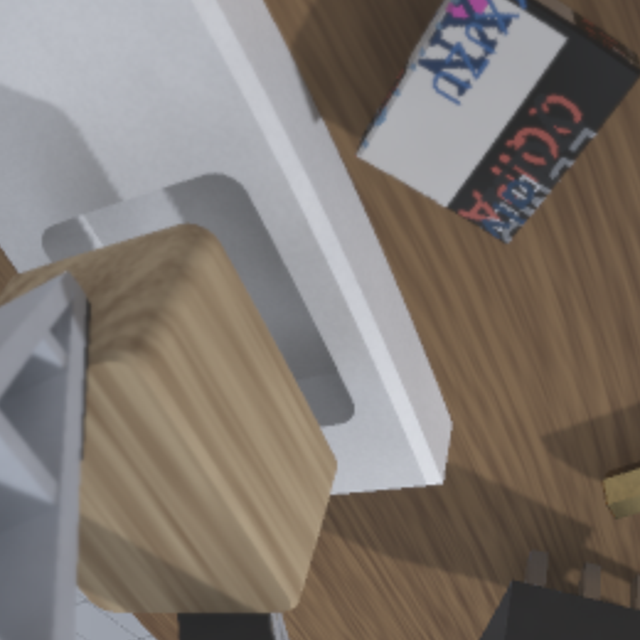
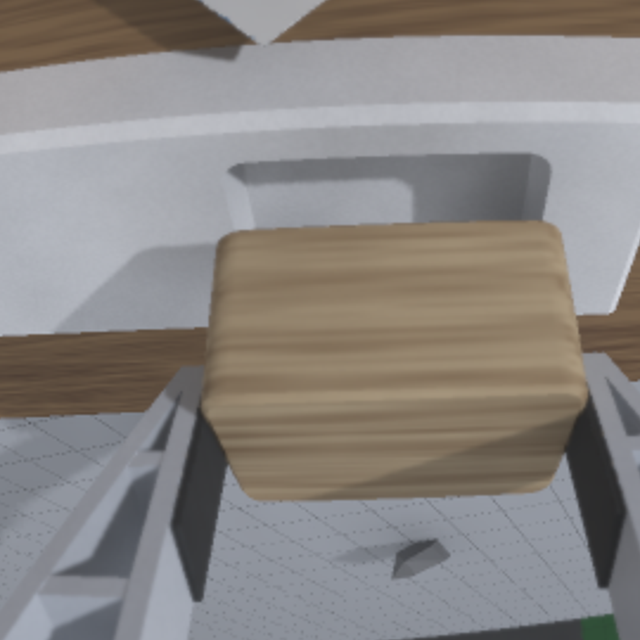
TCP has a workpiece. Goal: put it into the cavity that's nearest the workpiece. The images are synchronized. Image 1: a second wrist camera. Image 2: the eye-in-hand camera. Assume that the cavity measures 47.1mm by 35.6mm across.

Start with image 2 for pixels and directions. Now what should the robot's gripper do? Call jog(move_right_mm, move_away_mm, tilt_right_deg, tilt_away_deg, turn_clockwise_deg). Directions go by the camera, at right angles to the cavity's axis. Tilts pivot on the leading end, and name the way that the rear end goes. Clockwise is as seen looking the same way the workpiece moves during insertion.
jog(0.0, 0.0, 0, 0, 0)
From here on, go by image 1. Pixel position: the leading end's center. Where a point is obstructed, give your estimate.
[177, 375]
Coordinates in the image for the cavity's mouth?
[200, 326]
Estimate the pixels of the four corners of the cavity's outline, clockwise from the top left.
[31, 232], [233, 165], [362, 421], [175, 446]
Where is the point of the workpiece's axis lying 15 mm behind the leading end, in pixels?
[141, 450]
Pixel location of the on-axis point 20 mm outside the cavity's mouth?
[156, 418]
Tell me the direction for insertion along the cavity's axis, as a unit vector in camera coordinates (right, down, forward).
[0.36, -0.70, 0.62]
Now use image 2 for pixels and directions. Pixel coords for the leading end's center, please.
[390, 294]
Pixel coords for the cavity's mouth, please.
[388, 235]
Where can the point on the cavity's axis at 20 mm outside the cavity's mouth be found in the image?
[392, 347]
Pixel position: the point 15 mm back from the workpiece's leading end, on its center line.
[393, 384]
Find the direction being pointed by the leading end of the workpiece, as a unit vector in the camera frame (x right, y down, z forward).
[-0.02, -0.87, 0.50]
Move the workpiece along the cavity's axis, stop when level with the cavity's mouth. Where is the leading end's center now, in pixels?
[388, 235]
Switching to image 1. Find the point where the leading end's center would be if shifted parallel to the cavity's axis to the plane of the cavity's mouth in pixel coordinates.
[200, 326]
